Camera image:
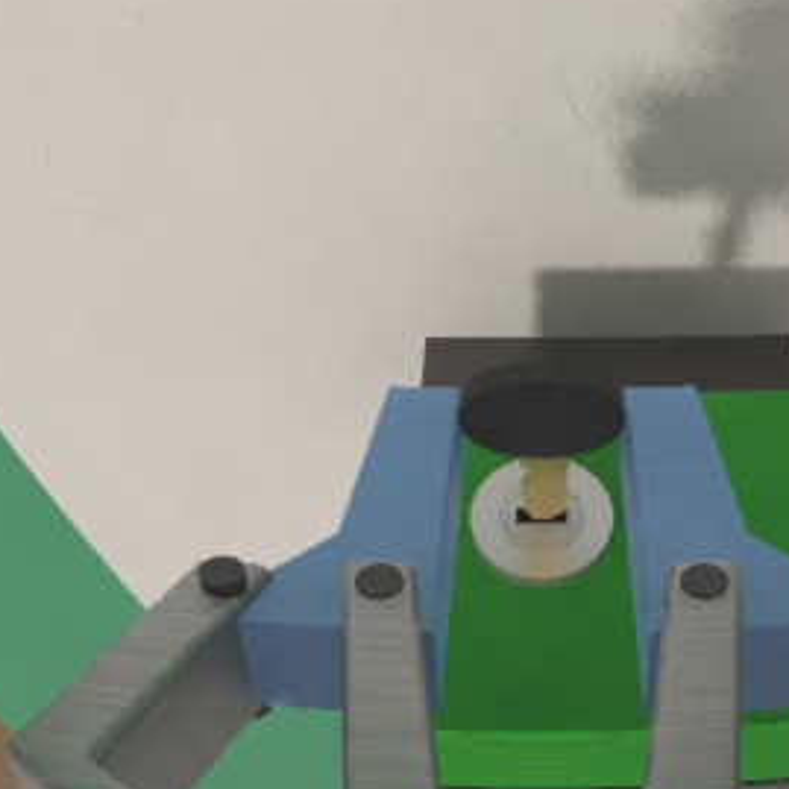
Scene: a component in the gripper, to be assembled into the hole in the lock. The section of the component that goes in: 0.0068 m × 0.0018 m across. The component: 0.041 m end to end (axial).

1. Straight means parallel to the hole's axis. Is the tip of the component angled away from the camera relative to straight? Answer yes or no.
yes
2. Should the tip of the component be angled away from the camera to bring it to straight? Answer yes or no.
no
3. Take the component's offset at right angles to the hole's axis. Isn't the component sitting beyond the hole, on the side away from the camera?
No
